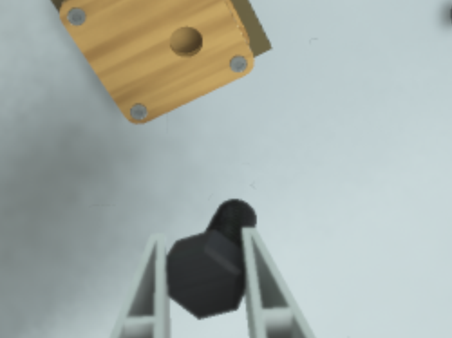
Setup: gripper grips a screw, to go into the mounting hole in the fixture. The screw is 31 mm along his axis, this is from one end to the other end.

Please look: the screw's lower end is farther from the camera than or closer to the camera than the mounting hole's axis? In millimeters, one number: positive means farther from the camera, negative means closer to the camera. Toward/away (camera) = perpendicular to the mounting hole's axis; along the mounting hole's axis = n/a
3.7

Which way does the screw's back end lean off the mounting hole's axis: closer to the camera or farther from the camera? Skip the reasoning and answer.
Closer

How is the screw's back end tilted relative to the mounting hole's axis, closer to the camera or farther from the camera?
Closer

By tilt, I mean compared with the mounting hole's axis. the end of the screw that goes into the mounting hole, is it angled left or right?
right

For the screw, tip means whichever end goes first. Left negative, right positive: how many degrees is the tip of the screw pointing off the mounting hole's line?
18°

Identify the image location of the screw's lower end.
x=237, y=216

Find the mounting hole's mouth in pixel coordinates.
x=186, y=42

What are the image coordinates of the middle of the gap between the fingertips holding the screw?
x=205, y=259

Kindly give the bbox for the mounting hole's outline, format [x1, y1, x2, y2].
[169, 26, 202, 57]

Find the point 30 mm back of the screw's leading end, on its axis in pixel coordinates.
x=202, y=282

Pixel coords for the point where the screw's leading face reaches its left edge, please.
x=217, y=216

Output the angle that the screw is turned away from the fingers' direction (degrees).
21°

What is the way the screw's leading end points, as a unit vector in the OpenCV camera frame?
[0.27, -0.39, 0.88]

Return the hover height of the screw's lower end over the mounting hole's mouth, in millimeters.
90.3 mm

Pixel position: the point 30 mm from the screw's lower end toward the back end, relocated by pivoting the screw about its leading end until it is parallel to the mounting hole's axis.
x=251, y=307

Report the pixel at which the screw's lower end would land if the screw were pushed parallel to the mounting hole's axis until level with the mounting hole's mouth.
x=211, y=49

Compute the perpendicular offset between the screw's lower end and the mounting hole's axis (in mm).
8.7 mm
